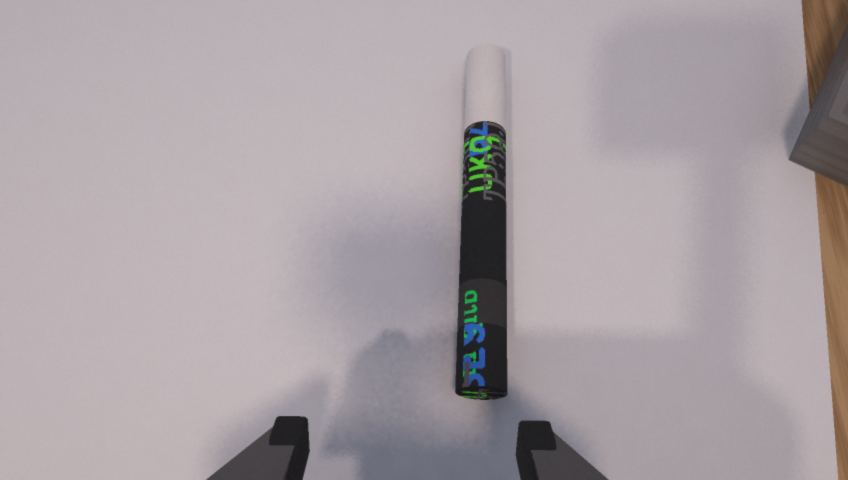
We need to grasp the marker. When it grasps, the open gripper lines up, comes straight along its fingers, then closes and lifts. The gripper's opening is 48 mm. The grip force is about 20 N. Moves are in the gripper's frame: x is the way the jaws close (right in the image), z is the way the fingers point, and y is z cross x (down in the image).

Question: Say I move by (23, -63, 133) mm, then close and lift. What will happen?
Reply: It's held firmly, and lifts cleanly.

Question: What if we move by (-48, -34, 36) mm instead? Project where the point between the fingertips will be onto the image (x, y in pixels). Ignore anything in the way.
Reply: (238, 239)

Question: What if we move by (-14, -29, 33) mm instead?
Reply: (364, 265)

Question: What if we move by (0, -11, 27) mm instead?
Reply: (415, 334)

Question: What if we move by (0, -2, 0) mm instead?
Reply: (413, 430)

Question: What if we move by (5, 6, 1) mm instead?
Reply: (433, 453)
